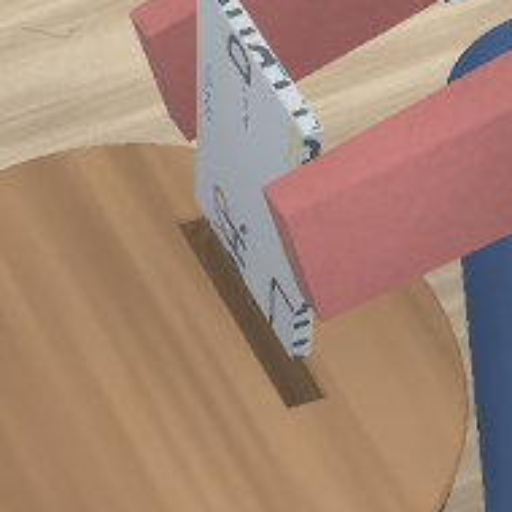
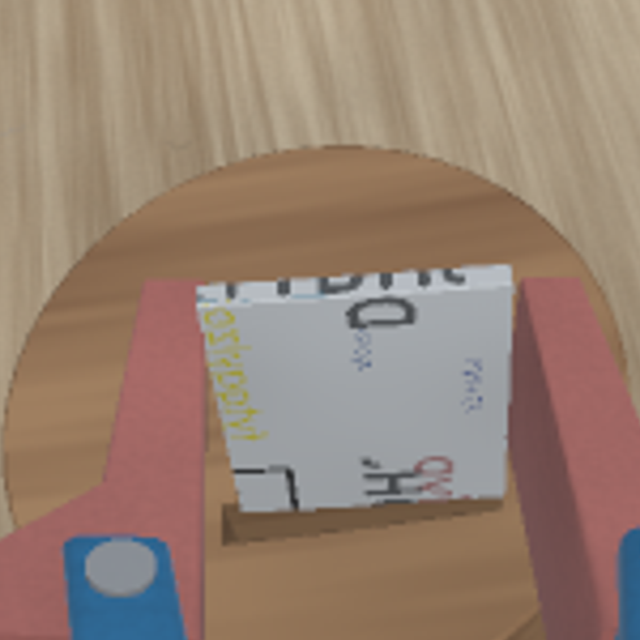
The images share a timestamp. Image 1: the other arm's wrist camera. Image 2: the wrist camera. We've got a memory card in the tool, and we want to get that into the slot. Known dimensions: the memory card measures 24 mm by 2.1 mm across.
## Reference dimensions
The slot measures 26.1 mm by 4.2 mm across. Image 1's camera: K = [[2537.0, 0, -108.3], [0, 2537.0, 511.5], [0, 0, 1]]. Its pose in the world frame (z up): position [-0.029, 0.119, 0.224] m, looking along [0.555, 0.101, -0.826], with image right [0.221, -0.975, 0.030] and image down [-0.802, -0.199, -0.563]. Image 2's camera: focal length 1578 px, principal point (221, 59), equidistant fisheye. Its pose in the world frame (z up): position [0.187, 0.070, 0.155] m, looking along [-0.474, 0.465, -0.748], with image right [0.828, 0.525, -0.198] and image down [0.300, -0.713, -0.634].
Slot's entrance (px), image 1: (250, 306)
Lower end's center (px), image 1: (251, 276)
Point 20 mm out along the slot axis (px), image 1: (280, 177)
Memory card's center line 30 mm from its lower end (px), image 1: (258, 63)
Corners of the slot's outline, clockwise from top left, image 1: (178, 222), (213, 212), (325, 395), (288, 406)
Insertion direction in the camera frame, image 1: [-0.03, 0.56, 0.83]
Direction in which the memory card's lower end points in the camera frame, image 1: [0.09, 0.59, 0.80]
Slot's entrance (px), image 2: (358, 505)
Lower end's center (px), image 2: (372, 496)
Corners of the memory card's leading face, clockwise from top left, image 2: (242, 494), (502, 477), (504, 497), (242, 513)
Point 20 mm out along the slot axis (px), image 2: (328, 410)
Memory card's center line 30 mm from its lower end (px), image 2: (355, 300)
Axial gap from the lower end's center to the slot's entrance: 3 mm
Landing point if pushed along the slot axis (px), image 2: (376, 508)
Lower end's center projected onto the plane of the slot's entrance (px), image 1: (247, 294)
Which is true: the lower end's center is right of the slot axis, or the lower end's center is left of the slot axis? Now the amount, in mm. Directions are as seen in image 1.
Left, 1 mm
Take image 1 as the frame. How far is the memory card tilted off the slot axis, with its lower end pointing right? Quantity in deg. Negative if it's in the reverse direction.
7
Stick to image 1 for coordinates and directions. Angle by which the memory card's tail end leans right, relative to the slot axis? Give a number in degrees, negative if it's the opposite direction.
-7
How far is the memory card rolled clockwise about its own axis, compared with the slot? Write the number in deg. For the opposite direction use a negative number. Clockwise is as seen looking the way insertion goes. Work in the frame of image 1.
2
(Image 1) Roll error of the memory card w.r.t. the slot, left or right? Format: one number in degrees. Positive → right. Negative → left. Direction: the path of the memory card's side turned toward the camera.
-2
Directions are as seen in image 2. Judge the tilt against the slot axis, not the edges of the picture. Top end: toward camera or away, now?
away
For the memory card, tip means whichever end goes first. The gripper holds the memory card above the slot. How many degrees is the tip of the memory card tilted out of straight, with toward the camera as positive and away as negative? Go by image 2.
+5°
